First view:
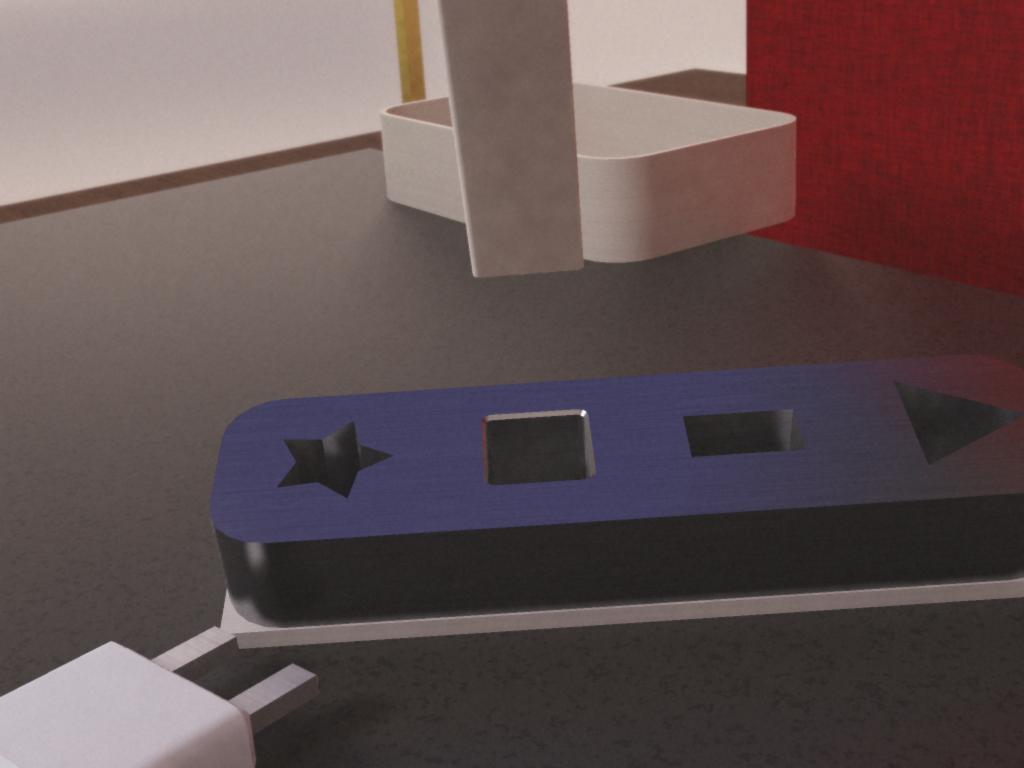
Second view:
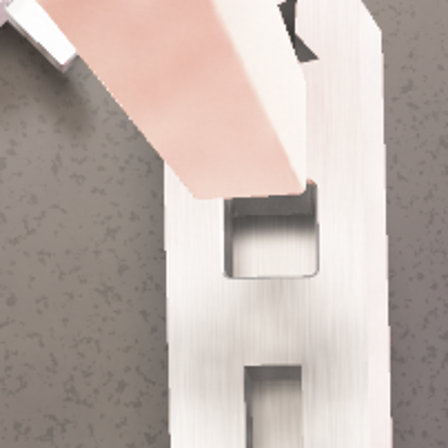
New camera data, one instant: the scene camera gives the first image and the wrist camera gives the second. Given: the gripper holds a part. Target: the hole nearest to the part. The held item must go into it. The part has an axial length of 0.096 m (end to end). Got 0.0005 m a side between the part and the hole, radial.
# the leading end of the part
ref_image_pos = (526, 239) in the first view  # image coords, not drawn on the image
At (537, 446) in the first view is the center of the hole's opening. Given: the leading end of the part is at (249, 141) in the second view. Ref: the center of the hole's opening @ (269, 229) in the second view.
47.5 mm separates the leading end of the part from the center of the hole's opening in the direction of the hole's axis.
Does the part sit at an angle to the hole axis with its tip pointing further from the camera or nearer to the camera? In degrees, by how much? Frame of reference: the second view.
nearer, 3.8°

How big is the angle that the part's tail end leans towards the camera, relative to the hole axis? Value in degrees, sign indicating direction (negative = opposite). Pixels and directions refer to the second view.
-3.8

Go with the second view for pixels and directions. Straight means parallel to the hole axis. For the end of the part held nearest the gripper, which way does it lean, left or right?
left

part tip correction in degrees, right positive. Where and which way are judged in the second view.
-8.7

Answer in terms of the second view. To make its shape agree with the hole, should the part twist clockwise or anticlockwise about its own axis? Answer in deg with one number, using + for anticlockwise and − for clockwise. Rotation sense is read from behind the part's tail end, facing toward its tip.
1.4
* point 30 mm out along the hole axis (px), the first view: (530, 320)
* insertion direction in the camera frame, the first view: [0.05, 0.79, 0.61]
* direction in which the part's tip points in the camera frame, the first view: [0.08, 0.68, 0.72]
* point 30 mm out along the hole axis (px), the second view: (259, 179)
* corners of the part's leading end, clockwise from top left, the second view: (197, 91), (303, 83), (303, 191), (196, 198)
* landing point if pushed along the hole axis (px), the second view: (267, 229)
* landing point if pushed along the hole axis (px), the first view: (537, 447)

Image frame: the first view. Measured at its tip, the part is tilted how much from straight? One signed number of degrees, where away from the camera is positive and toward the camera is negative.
+9.2°
